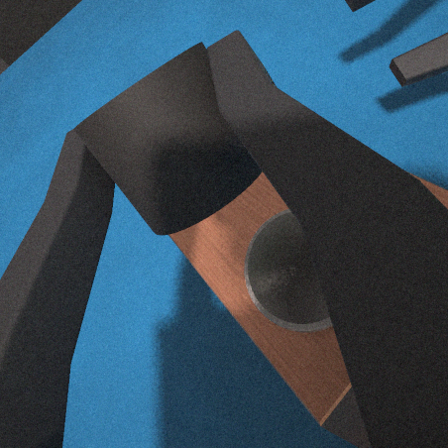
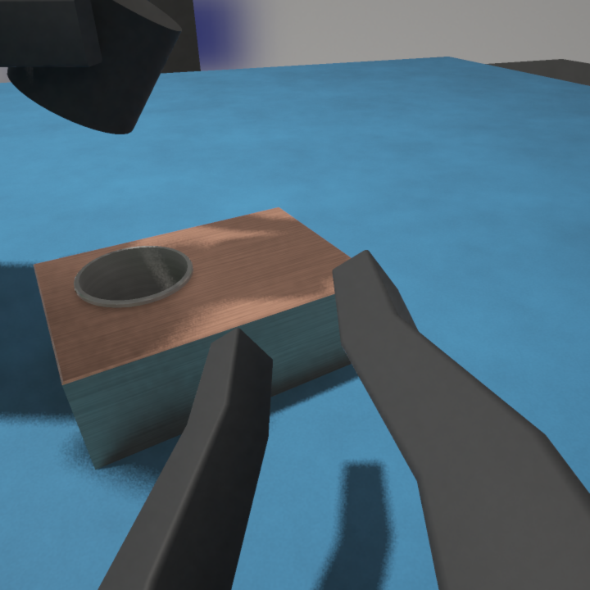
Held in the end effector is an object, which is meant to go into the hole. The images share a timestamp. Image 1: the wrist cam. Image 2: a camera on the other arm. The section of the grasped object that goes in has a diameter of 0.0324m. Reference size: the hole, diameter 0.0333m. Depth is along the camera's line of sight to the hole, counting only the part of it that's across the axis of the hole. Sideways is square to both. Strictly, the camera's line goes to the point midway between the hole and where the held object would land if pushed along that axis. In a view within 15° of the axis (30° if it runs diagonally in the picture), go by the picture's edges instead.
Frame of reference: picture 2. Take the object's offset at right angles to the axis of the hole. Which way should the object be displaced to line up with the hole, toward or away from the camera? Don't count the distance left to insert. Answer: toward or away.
toward

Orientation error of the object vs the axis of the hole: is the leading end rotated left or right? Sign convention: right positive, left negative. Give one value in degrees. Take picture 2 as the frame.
-30
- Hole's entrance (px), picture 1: [298, 262]
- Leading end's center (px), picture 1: [209, 190]
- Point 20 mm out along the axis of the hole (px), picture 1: [267, 231]
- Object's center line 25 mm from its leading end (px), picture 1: [146, 97]
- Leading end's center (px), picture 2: [74, 100]
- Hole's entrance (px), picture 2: [134, 271]
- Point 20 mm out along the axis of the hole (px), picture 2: [120, 212]
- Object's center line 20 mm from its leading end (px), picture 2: [100, 22]
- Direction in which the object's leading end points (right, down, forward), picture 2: [-0.51, 0.73, 0.45]
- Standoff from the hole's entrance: 50.6 mm
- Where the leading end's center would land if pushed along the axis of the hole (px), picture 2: [118, 270]
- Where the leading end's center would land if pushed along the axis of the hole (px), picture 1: [303, 280]
